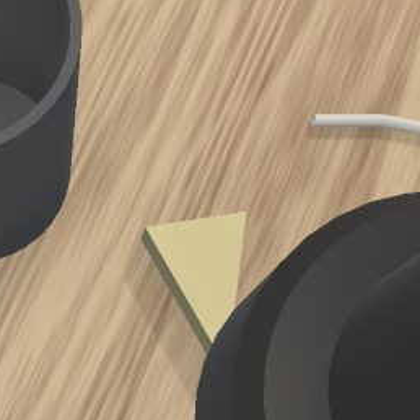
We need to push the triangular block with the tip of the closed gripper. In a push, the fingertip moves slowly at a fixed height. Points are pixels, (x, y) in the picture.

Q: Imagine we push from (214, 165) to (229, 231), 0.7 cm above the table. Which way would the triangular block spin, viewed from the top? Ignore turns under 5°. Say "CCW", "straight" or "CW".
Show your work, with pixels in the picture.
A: In the picture, it goes mostly down.
The center of mass is at (202, 273).
The push's line passes right of the center of mass.
Pushing down, right of the center of mass, turns it clockwise.
Answer: CW
